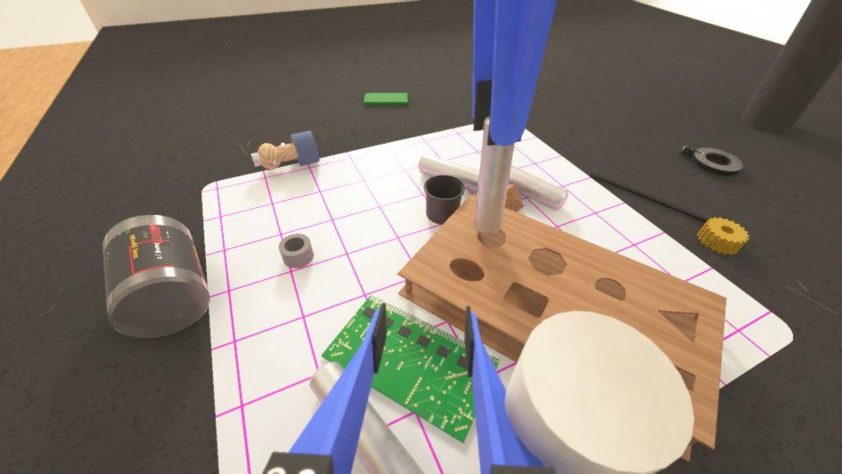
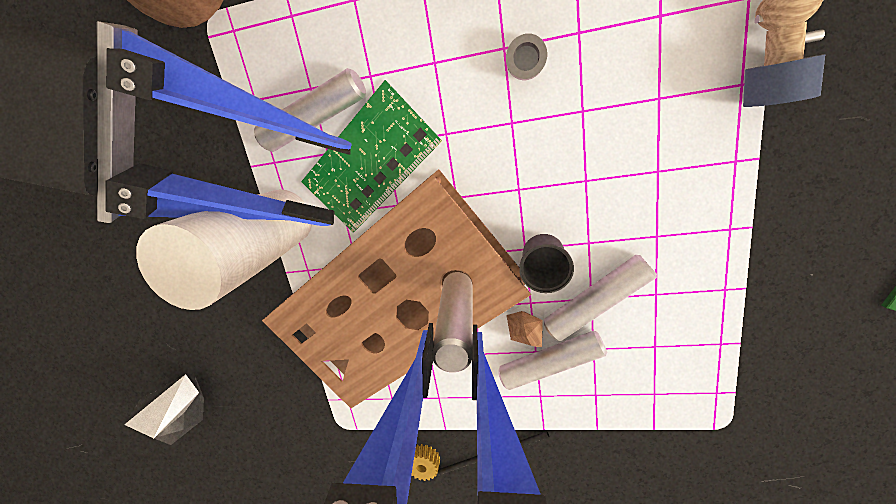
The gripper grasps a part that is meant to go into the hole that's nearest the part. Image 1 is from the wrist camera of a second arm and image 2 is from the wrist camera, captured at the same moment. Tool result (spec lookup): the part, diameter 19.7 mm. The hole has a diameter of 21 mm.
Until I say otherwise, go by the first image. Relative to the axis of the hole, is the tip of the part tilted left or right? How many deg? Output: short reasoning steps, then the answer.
Tip at (487, 227)
50 mm back along its center line: (495, 166)
If it were straight, that would be at (499, 170)
The difference has a component of 4.5 px left
At about 1.59 px/mm, that's 4.5 / 1.59 = 2.8 mm
Its back end leans asin(2.8 / 50) = 3° that way, so its tip points right
=> 3 degrees right
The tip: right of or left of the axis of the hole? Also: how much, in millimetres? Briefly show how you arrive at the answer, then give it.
Tip at (487, 227), hole at (492, 236)
Gap along the axis ≈ 7.8 mm
Pushed straight in, it lands at (485, 235)
Its miss has a component of 6.3 px left
Scale that way ≈ 1.37 px/mm
Offset = 6.3 / 1.37 = 4.6 mm
=> 4.6 mm left
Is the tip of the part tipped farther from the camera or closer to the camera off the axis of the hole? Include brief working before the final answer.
If it were straight, the part would be seen about 48° from end-on
It's seen about 53° from end-on
Its back end leans 53 - 48 = 5° farther from the camera, so its tip points closer to the camera
=> Closer
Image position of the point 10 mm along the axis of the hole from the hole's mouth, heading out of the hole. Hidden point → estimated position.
(494, 226)
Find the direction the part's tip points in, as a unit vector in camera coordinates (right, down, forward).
[0.01, 0.78, 0.63]
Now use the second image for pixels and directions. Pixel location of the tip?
(457, 284)
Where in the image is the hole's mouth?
(456, 284)
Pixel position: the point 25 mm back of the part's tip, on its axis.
(456, 301)
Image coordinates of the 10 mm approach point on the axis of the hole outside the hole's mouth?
(453, 290)
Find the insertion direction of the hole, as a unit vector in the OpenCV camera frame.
[0.16, -0.35, 0.92]
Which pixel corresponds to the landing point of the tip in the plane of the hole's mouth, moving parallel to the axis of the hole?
(459, 279)
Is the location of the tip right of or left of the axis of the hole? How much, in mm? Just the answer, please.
1.0 mm right
